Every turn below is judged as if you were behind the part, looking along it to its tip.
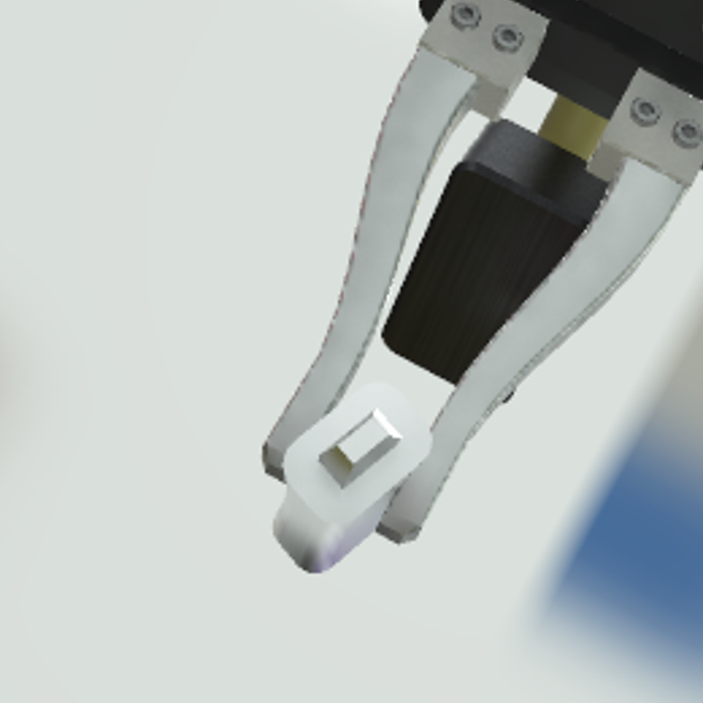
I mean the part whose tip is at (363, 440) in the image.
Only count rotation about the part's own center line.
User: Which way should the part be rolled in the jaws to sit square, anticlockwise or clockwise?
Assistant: clockwise

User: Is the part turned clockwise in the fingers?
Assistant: no
